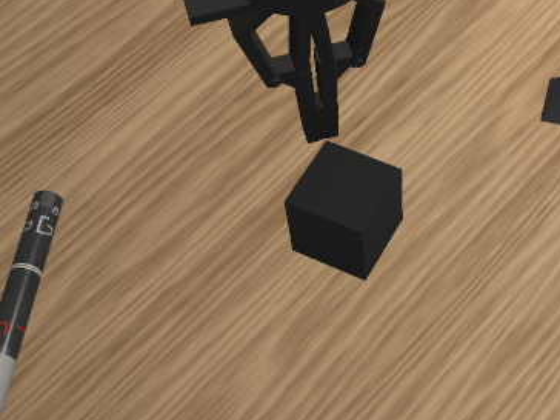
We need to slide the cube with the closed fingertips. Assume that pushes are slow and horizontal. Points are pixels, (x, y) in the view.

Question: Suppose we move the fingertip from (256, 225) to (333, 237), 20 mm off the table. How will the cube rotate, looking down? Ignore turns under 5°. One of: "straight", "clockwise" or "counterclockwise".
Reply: counterclockwise
